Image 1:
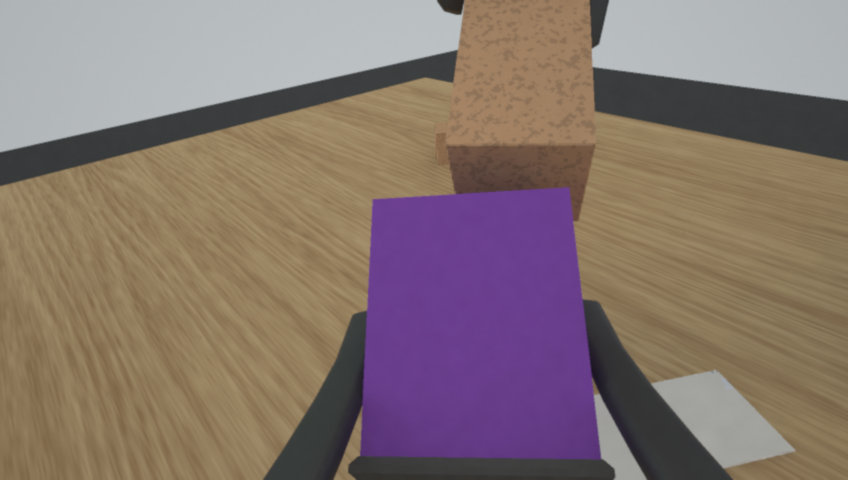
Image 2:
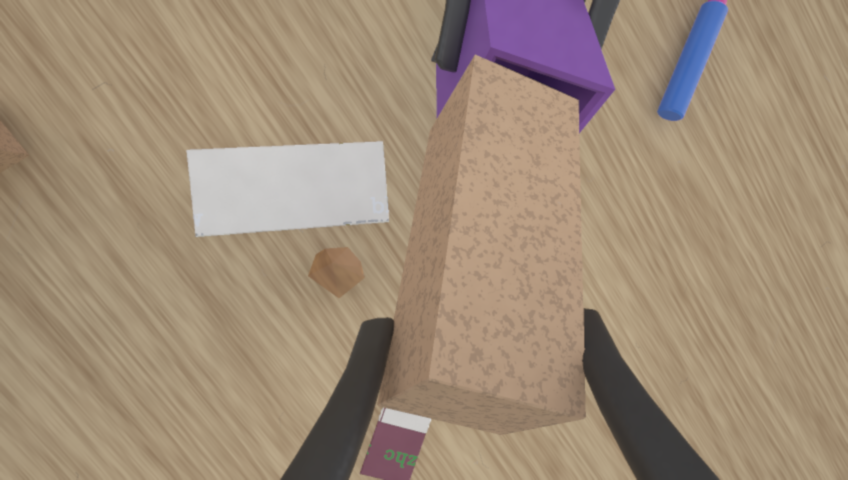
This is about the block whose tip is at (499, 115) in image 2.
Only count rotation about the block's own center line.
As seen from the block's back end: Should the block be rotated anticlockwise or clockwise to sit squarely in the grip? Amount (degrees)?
Anticlockwise, 28°
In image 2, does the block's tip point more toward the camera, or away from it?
Away
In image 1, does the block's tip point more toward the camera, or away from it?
Toward
